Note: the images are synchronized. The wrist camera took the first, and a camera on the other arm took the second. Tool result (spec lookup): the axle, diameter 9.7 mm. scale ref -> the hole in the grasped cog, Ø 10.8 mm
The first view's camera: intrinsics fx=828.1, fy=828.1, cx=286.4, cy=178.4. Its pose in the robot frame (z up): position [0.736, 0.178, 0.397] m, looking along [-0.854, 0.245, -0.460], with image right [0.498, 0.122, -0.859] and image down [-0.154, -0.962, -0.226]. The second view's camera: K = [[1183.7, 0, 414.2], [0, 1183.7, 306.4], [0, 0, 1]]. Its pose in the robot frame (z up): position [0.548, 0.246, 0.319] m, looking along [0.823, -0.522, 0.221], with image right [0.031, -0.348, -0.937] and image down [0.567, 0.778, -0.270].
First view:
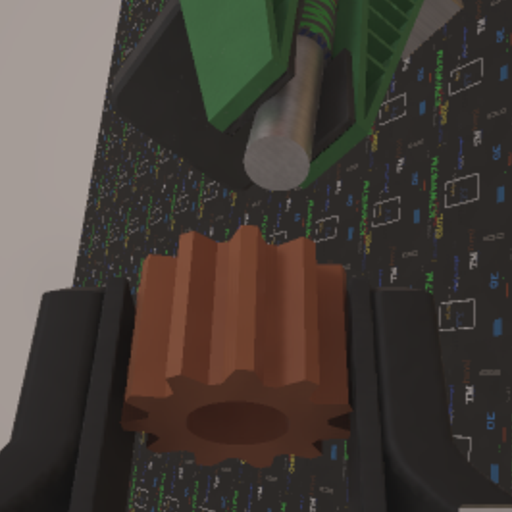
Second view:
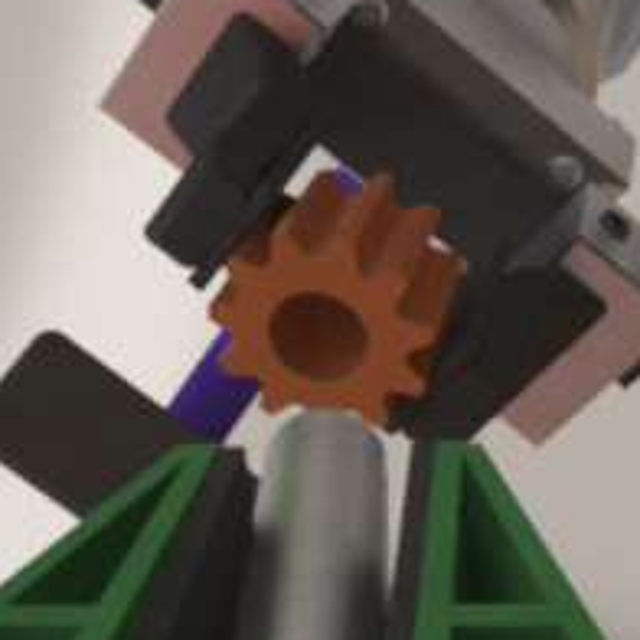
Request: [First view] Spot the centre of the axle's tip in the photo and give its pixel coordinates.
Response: [276, 164]
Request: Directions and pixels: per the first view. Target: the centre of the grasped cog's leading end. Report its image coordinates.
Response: [243, 287]
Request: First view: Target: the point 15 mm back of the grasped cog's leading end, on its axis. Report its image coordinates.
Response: [238, 410]
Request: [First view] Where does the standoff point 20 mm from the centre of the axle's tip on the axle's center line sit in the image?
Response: [258, 250]
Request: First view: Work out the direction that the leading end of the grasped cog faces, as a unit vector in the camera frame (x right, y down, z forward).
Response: [0.00, -0.77, 0.64]
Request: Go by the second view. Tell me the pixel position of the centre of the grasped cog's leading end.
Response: [318, 337]
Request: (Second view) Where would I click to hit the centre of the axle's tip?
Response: [325, 464]
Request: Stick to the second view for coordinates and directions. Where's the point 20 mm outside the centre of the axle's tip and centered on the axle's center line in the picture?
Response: [333, 361]
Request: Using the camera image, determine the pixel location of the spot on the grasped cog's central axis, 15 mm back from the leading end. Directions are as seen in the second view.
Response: [355, 270]
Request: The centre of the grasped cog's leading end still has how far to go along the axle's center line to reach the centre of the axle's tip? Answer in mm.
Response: 29.7 mm
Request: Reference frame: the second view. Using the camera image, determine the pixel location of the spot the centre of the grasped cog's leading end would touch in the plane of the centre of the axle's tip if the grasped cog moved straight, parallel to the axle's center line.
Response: [303, 482]
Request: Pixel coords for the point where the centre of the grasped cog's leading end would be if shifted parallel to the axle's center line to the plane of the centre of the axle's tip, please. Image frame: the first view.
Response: [273, 149]
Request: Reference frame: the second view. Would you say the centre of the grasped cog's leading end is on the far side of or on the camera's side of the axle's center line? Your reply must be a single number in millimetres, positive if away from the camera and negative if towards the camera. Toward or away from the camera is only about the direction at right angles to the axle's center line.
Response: 1.8
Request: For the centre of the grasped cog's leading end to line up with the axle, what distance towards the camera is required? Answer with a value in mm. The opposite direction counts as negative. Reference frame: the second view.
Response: 1.8
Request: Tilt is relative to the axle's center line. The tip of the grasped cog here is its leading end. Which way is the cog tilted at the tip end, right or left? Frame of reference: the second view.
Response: Left
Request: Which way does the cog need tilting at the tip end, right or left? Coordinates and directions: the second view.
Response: Right
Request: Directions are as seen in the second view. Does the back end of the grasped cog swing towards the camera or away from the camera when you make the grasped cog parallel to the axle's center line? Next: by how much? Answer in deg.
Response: away, 10.1°
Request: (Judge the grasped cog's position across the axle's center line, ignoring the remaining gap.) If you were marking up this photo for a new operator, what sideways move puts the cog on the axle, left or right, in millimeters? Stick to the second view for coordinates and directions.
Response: Right, 1.7 mm
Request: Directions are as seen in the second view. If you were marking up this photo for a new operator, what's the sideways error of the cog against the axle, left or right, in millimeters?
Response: Left, 1.7 mm
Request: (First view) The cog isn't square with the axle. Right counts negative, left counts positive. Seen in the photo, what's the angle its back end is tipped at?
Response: -8.4°
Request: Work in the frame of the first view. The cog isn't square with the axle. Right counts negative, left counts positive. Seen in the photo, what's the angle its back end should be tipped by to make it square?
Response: 8.4°
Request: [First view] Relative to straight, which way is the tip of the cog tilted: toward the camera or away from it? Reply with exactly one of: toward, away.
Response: toward
